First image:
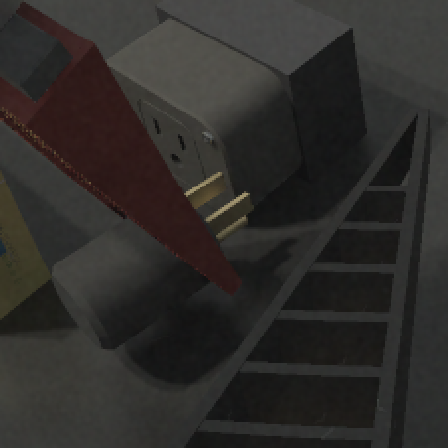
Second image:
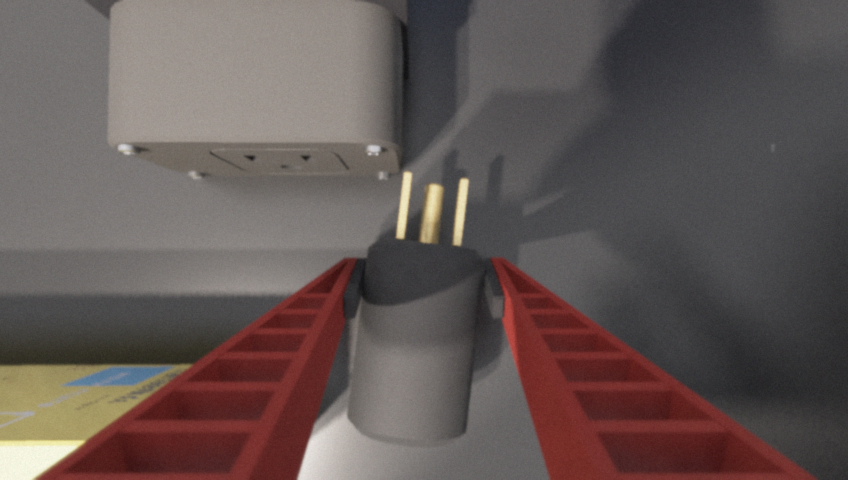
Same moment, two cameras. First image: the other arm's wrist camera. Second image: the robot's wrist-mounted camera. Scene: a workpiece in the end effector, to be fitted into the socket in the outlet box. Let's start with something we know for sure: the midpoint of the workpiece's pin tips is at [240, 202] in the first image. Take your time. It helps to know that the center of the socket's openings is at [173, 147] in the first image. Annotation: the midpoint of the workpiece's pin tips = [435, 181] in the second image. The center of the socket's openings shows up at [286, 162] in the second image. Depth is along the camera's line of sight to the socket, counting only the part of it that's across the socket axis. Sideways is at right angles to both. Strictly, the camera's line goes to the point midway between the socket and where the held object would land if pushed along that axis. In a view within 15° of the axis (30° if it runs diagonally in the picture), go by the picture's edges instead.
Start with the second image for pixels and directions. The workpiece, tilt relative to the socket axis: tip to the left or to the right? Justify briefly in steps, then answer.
Tip at [435, 181]
50 mm back along its center line: [410, 391]
If it were straight, that would be at [435, 392]
The difference has a component of 25.5 px to the left
At about 4.23 px/mm, that's 25.5 / 4.23 = 6.0 mm
Its back end leans asin(6.0 / 50) = 7° that way, so its tip points to the right
Final answer: Right

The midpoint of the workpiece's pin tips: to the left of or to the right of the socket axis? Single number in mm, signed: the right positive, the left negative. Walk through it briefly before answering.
Tip at [435, 181], socket at [286, 162]
Gap along the axis ≈ 4.6 mm
Pushed straight in, it lands at [435, 162]
Its miss has a component of 149.3 px to the right
Scale that way ≈ 4.19 px/mm
Offset = 149.3 / 4.19 = 35.6 mm
Final answer: 35.6

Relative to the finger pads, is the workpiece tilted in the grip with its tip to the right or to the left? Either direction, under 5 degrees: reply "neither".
Right

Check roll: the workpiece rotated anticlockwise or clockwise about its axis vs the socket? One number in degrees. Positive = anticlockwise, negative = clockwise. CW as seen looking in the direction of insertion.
1

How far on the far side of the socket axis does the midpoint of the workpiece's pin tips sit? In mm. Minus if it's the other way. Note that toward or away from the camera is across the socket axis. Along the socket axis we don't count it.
-5.3

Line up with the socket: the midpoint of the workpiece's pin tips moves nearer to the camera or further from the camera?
Further
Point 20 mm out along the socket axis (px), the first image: [126, 183]
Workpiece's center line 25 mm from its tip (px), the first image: [172, 248]
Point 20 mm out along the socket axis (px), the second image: [285, 245]
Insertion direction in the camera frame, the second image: [0.00, -1.00, 0.04]
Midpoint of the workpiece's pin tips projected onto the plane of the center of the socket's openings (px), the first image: [251, 193]

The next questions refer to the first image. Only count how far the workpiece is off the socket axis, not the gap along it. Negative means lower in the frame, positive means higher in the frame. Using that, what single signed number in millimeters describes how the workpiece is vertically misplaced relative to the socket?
-25.6 mm

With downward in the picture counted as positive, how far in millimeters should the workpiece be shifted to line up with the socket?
-25.6 mm

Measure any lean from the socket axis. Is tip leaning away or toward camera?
toward

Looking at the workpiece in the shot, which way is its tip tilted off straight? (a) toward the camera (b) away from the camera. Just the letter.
a
